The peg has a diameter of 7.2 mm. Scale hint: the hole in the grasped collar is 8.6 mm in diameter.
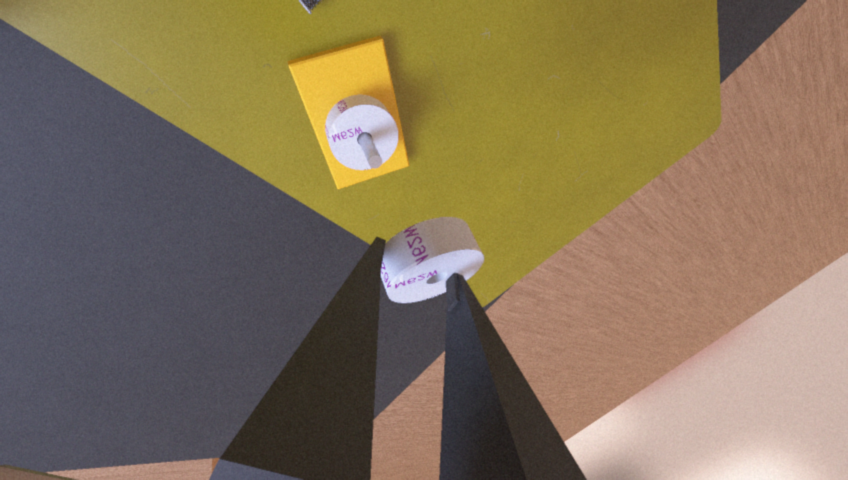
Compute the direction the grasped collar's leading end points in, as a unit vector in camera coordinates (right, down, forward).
[-0.36, -0.82, 0.44]
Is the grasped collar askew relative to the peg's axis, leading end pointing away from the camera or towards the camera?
Towards
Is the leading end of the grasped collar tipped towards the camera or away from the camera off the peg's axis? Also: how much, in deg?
Towards, 16.7°
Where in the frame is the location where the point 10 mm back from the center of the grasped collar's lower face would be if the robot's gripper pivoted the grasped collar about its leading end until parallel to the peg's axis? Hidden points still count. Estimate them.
(432, 264)
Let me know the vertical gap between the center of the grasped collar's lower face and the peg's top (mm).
64.3 mm
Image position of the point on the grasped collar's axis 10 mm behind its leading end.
(432, 268)
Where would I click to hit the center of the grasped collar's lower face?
(423, 246)
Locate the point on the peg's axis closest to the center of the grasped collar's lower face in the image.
(415, 245)
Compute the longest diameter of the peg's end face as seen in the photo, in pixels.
14 px
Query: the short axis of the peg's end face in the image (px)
12 px
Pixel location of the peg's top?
(375, 162)
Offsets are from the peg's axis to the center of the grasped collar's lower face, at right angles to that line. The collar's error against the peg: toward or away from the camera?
Away
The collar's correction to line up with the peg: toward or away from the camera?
Toward
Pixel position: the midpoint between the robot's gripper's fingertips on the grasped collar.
(416, 261)
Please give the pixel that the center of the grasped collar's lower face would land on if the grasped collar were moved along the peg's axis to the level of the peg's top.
(381, 163)
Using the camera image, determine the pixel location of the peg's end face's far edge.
(378, 167)
